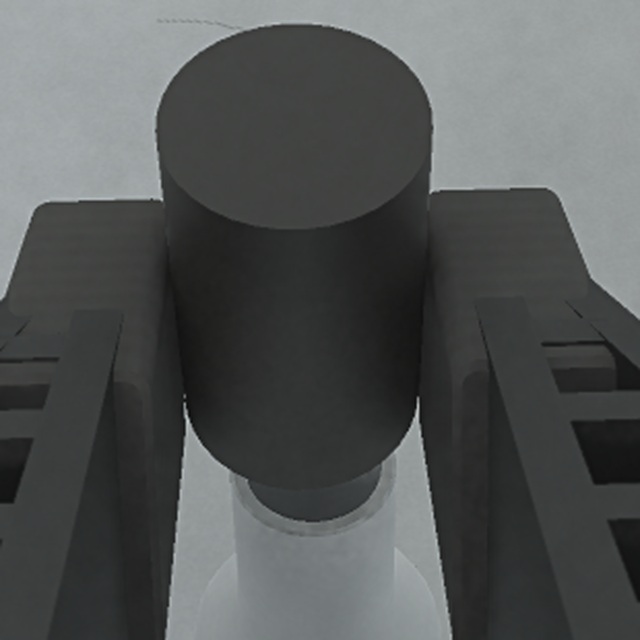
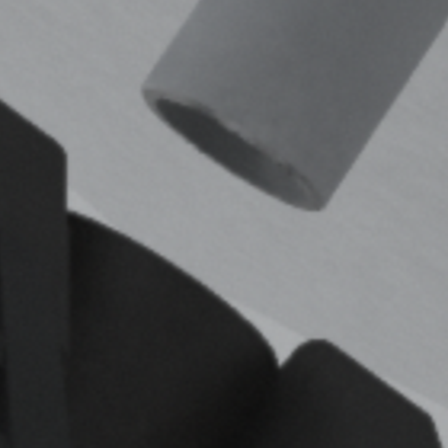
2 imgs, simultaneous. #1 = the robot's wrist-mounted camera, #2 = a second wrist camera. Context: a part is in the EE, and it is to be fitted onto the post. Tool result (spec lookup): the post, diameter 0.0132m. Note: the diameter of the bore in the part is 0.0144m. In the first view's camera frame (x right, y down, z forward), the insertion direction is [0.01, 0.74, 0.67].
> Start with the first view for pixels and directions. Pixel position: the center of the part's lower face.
[301, 389]
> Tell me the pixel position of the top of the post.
[313, 464]
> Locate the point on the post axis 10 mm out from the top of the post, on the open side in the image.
[311, 383]
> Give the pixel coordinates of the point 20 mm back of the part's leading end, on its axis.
[297, 222]
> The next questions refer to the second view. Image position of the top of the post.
[230, 150]
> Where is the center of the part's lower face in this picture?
[153, 286]
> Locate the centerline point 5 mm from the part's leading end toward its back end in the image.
[108, 357]
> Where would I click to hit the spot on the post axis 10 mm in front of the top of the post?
[137, 289]
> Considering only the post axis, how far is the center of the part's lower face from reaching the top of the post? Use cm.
0.93 cm
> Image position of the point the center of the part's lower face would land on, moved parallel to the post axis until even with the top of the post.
[239, 158]
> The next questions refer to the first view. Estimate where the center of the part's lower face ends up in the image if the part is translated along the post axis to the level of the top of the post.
[303, 464]
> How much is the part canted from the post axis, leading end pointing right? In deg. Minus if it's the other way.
0
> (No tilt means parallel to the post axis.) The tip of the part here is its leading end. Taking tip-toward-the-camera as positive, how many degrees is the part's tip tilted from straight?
-5 degrees
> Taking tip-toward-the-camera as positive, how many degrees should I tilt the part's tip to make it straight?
5 degrees
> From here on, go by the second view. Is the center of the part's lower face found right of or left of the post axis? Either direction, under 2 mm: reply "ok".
ok
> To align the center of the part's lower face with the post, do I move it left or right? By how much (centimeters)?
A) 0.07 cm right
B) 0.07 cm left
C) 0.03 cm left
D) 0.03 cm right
B
